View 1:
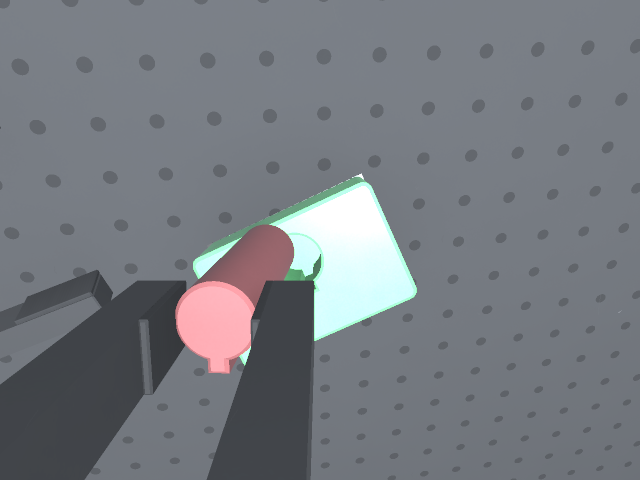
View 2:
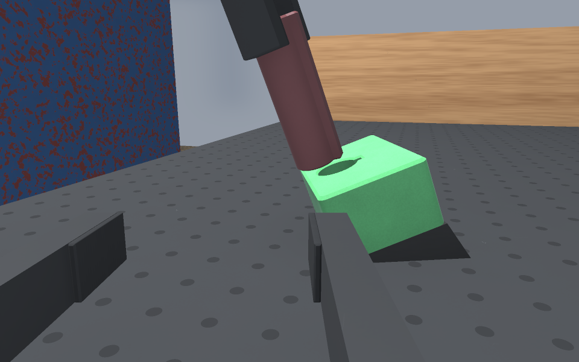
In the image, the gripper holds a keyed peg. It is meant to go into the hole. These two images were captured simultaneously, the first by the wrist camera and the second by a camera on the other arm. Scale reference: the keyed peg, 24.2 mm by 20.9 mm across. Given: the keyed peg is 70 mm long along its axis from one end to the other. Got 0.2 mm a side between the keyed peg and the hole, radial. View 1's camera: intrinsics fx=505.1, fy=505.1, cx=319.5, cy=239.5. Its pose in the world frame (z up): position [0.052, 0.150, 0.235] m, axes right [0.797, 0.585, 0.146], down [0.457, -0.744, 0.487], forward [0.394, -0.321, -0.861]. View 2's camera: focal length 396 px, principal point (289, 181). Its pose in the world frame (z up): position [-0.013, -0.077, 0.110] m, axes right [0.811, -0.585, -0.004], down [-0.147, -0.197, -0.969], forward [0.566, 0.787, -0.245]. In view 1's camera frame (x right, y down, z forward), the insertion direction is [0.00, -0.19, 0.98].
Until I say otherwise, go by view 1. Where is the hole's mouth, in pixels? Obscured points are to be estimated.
(294, 261)
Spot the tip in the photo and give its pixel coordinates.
(267, 251)
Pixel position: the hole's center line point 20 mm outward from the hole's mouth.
(292, 274)
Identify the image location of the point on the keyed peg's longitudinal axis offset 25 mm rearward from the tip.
(253, 270)
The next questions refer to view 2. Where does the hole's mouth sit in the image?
(336, 166)
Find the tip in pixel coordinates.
(316, 162)
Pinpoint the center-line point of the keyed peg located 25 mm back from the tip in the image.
(300, 116)
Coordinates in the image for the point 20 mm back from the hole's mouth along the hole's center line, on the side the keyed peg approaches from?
(324, 130)
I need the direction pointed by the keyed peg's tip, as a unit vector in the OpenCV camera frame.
[0.34, 0.88, 0.35]
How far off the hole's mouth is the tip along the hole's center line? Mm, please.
7.5 mm
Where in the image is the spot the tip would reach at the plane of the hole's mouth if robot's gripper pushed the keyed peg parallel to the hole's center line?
(321, 175)
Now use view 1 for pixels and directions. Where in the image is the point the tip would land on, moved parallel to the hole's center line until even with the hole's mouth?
(269, 246)
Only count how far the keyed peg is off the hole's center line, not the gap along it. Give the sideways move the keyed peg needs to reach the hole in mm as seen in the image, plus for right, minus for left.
+9.9 mm
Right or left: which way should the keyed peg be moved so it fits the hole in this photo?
right
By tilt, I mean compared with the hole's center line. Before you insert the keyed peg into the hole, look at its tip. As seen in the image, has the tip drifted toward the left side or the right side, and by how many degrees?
The right side, 4.6 degrees
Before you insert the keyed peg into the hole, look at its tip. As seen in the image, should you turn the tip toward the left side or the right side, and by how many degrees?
The left side, 4.6 degrees
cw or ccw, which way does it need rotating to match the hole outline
ccw
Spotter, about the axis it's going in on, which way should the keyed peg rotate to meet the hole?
Counterclockwise
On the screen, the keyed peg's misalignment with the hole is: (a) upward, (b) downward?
(a) upward
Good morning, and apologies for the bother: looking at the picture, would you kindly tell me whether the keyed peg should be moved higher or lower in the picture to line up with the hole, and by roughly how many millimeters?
Lower, by 5.9 mm
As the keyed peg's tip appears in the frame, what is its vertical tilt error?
Tip tilted up
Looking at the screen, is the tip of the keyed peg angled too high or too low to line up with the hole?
Too high
